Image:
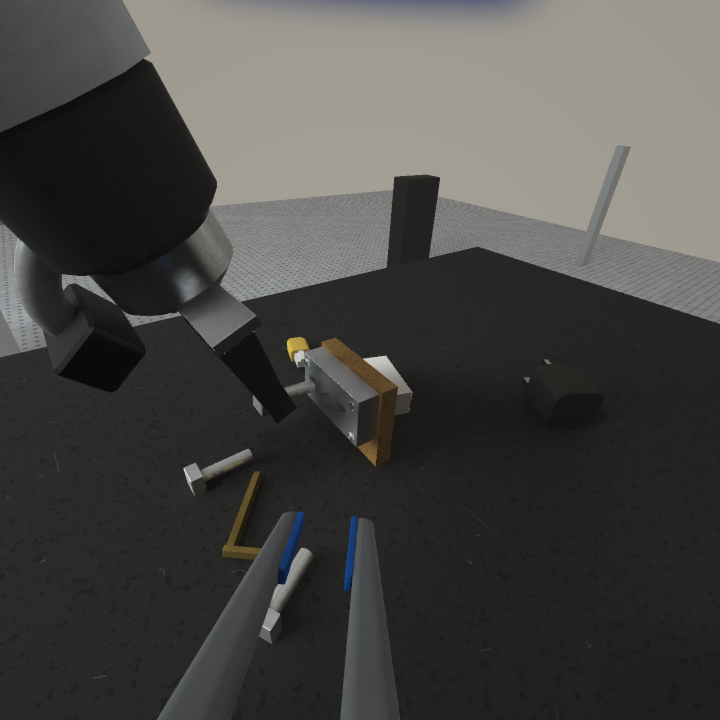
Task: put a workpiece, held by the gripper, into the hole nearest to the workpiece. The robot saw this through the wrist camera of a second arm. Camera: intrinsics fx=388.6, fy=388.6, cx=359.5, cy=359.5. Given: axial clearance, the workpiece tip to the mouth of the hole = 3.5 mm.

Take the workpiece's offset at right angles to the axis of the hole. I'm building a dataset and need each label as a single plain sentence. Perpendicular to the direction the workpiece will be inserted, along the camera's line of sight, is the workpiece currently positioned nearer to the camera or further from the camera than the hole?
It is positioned nearer to the camera.
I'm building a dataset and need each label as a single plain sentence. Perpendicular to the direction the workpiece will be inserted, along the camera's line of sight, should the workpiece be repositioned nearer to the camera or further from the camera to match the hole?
It should be repositioned further from the camera.
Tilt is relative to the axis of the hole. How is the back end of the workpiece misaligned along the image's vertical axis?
Tilted up
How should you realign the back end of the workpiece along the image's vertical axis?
Tilt it down
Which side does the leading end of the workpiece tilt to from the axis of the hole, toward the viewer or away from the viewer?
away
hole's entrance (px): [312, 380]
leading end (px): [312, 385]
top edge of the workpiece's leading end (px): [310, 379]
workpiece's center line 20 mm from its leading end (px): [285, 393]
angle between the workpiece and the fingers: 62°
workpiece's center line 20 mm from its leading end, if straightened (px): [285, 394]
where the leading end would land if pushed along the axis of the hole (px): [316, 383]
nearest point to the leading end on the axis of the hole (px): [307, 382]
